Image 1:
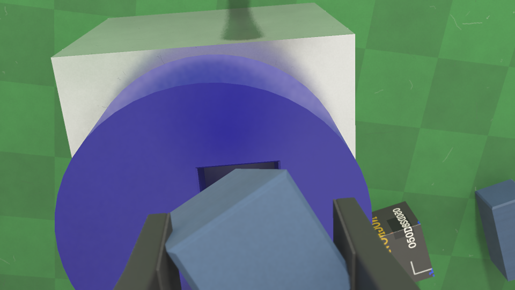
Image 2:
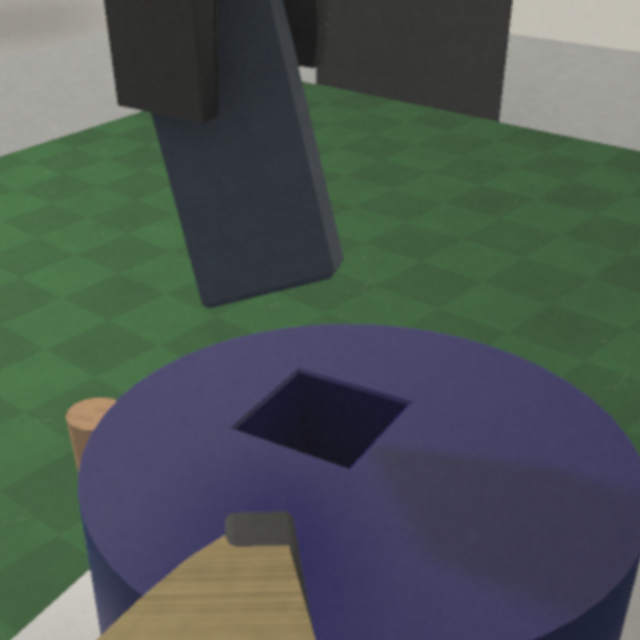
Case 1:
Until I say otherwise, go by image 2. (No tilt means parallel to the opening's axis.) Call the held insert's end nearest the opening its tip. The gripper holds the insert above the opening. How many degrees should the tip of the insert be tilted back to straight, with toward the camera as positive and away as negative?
-21°
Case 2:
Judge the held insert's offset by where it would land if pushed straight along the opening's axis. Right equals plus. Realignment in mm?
10.3 mm
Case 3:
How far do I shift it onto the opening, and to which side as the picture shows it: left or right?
10.3 mm to the right
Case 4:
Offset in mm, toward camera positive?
1.0 mm
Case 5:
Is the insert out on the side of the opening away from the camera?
No
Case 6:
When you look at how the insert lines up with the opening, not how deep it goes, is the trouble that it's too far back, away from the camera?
No
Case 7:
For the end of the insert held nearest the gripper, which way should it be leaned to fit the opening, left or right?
right
